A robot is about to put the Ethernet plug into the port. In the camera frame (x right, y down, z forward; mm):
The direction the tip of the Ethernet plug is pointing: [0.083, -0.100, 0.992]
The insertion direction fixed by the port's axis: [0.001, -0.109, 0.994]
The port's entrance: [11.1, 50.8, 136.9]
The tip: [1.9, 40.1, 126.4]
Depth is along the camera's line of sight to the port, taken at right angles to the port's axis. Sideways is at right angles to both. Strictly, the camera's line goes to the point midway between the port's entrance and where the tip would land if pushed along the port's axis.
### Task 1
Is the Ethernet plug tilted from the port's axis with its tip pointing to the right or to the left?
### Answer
Right
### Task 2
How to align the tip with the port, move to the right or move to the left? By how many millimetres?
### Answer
7.8 mm right
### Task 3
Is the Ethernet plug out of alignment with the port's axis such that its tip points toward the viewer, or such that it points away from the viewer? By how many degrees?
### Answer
1° away
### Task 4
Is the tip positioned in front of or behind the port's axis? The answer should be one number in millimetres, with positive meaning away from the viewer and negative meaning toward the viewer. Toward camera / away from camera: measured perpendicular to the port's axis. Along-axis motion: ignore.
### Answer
-12.7
